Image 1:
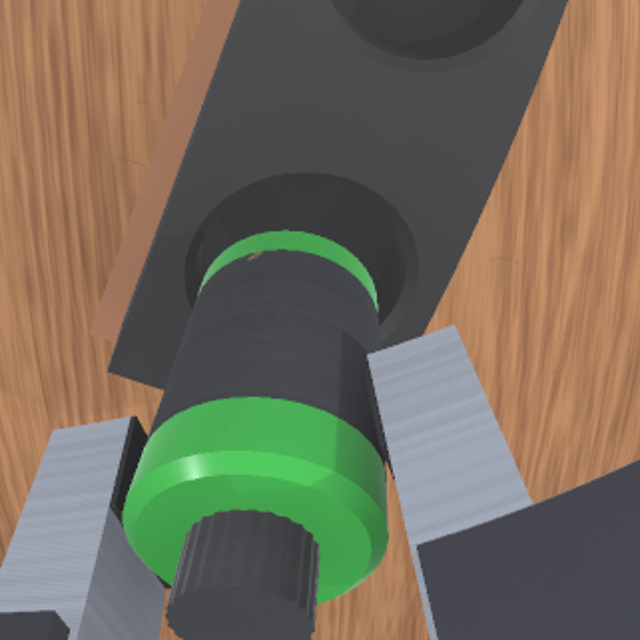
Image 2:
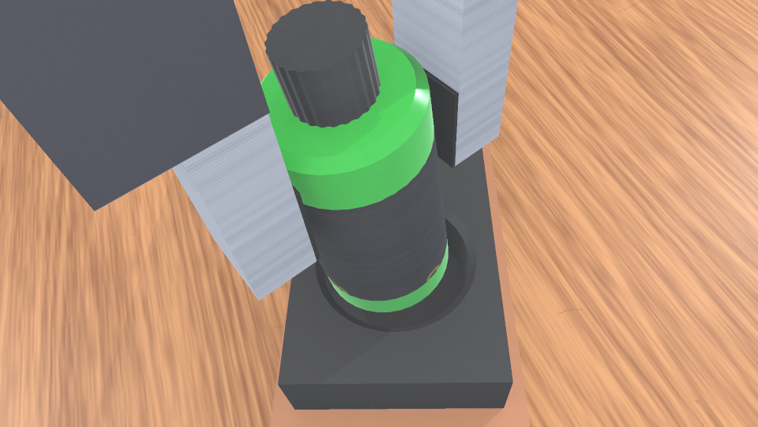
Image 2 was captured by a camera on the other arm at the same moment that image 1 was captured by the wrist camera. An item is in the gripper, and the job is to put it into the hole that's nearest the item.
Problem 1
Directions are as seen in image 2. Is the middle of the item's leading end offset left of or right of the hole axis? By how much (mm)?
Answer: 2.0 mm left
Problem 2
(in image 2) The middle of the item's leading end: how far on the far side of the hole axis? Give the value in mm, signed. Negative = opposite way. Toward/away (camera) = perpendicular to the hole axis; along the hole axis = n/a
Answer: -2.9
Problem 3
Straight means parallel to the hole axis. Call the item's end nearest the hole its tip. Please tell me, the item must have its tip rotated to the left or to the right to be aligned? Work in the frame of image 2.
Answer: To the left.
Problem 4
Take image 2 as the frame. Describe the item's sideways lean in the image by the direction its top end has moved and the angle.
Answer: Left, 5°
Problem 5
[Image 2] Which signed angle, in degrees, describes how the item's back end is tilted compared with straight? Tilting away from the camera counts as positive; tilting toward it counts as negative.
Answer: -3°
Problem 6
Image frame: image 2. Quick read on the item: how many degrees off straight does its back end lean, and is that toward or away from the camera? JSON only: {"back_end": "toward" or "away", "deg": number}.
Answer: {"back_end": "toward", "deg": 3}
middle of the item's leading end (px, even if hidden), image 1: (288, 300)
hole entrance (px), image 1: (302, 278)
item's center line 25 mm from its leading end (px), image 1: (277, 382)
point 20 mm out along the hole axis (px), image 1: (308, 334)
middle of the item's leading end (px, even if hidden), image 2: (387, 257)
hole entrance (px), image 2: (395, 256)
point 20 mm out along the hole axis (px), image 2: (390, 213)
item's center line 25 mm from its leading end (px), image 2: (370, 206)
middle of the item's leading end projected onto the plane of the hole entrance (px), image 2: (388, 266)
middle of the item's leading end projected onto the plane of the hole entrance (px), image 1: (287, 289)
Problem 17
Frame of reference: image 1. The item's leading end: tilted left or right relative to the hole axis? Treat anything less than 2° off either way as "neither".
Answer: right
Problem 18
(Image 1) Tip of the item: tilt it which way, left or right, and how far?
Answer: 6° to the left
